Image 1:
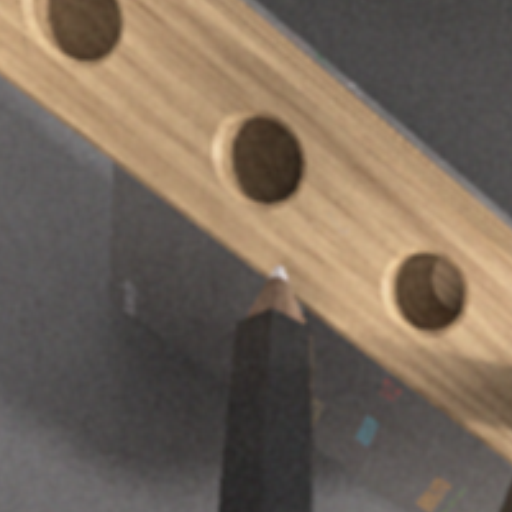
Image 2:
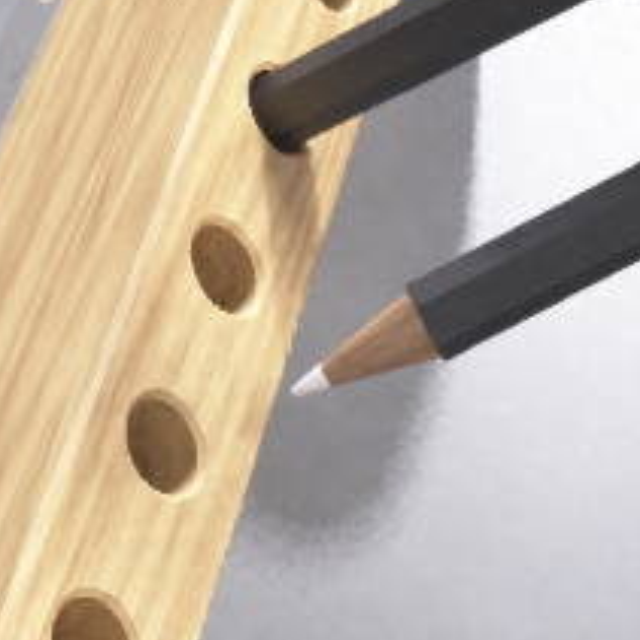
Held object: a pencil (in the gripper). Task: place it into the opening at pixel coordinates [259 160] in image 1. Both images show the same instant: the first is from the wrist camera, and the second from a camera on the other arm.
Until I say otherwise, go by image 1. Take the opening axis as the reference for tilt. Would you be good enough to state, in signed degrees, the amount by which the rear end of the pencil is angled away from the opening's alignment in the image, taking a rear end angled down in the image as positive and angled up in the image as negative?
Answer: +28°
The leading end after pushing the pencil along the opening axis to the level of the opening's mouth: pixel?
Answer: [299, 266]
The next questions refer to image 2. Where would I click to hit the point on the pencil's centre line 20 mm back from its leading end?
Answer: [437, 317]
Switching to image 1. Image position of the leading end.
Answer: [278, 268]
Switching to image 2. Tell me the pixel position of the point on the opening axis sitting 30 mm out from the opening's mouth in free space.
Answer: [354, 370]
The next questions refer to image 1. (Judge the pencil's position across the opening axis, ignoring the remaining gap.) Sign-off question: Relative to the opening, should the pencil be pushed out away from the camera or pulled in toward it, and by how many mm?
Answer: Out away from the camera, 4.4 mm
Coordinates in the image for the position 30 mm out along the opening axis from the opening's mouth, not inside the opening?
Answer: [160, 140]
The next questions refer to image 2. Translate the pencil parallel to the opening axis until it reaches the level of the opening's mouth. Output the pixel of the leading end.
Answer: [242, 412]
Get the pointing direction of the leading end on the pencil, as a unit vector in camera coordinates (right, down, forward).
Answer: [-0.87, 0.45, 0.18]
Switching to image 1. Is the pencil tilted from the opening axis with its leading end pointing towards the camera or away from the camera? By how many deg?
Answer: 16° away
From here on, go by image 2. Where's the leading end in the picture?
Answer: [293, 392]
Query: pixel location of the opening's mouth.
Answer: [167, 444]
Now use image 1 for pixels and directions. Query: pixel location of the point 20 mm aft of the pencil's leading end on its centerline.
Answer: [275, 349]
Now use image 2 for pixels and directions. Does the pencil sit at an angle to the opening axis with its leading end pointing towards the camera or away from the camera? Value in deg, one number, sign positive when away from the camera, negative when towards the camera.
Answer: -31
